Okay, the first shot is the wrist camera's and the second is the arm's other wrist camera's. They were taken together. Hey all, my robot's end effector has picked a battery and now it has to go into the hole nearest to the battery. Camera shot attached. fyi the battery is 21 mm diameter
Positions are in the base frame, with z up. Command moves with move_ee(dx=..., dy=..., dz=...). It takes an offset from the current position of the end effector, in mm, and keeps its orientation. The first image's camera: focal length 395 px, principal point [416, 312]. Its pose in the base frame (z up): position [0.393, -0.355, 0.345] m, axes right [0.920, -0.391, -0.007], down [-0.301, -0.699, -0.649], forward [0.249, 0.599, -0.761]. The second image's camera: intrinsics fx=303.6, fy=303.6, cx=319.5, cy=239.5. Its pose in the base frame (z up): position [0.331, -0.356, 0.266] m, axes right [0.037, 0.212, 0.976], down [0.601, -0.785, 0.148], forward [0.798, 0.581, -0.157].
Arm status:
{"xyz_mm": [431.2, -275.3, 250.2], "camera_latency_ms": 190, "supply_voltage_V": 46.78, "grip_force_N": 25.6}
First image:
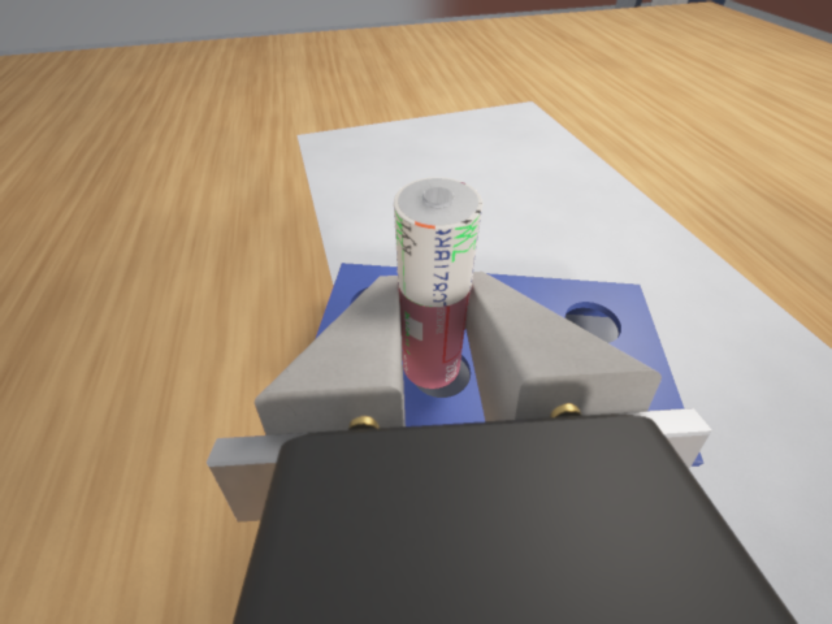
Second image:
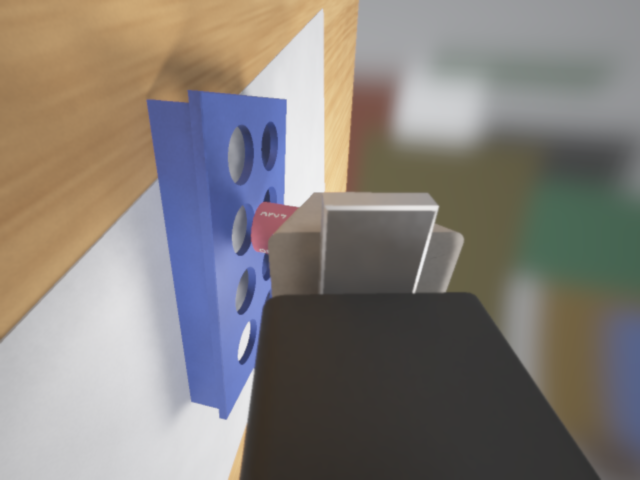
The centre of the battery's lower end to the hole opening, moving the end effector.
move_ee(dx=4.6, dy=0.5, dz=-8.6)

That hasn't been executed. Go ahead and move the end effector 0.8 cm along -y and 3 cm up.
move_ee(dx=0.0, dy=-8.0, dz=30.0)
